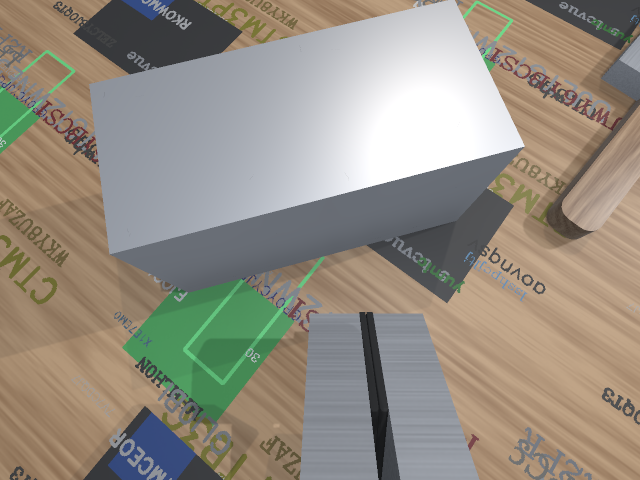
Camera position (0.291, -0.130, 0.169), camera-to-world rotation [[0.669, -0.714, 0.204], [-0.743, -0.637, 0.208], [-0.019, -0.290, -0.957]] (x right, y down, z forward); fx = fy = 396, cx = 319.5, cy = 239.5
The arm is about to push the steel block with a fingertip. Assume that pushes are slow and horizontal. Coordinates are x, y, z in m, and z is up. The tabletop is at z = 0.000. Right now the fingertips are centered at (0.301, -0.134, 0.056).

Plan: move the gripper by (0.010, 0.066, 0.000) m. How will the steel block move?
It slides, and turns clockwise by about 25° (seen from above).

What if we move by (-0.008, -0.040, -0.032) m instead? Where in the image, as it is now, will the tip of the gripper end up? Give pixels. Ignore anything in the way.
(432, 453)
